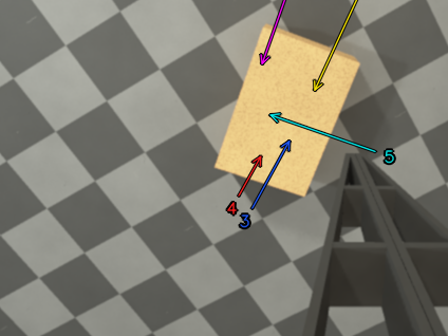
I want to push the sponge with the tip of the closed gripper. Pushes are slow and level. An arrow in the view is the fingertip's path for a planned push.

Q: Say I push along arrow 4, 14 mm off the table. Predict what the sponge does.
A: It slides along with almost no turn.
